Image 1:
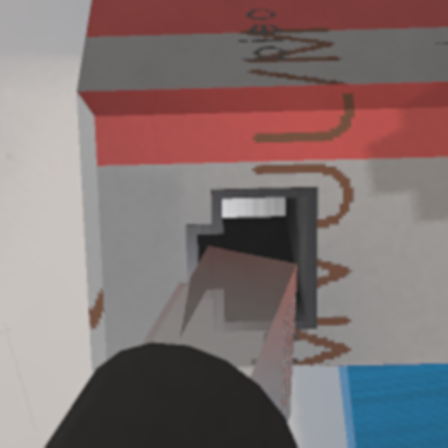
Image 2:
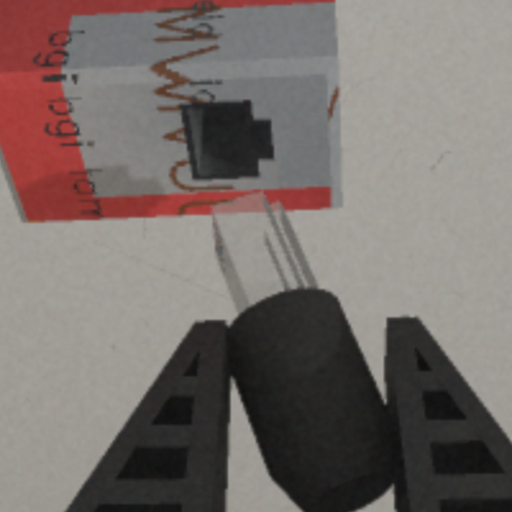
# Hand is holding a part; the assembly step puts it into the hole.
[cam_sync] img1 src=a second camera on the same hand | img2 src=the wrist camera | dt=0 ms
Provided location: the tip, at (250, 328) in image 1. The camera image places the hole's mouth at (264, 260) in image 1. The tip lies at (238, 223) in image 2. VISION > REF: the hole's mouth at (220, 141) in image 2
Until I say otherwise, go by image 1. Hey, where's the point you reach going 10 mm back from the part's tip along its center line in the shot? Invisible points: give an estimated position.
(211, 413)

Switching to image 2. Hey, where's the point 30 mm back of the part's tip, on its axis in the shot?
(326, 439)

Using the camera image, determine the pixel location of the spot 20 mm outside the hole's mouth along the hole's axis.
(215, 262)

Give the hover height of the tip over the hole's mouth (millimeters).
12 mm

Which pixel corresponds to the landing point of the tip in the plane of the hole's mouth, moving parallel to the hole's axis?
(240, 156)

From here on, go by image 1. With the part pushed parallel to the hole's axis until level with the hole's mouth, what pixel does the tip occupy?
(238, 230)

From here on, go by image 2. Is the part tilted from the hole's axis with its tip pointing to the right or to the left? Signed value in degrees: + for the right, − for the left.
-20

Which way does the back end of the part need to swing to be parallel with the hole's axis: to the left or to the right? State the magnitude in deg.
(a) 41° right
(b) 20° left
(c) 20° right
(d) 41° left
b

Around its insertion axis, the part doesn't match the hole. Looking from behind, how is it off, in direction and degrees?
Clockwise by 2°

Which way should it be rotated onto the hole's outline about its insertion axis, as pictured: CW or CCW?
CCW

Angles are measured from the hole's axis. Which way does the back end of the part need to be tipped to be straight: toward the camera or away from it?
The back end needs to be tipped toward the camera.

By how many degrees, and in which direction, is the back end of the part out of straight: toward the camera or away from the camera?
6°, away from the camera

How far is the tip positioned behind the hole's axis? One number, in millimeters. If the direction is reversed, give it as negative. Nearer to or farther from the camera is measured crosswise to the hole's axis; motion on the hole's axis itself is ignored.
3

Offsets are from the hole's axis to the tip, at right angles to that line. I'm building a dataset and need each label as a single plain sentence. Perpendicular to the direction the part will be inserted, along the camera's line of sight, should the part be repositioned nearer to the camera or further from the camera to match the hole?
It should be repositioned nearer to the camera.

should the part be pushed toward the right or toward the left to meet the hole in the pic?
toward the left

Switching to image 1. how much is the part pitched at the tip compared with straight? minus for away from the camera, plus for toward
-11°
